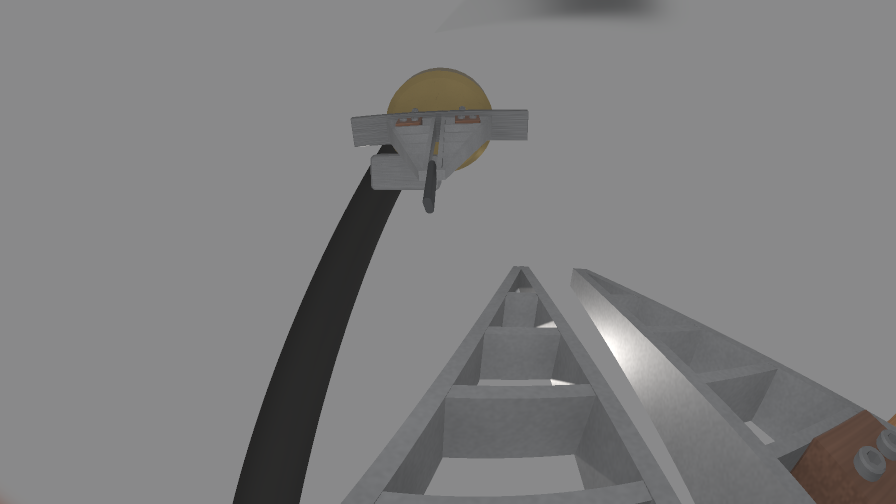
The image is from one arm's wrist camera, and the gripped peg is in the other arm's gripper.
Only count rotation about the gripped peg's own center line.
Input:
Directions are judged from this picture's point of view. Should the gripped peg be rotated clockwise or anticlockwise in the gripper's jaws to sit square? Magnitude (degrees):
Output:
clockwise, 13 degrees
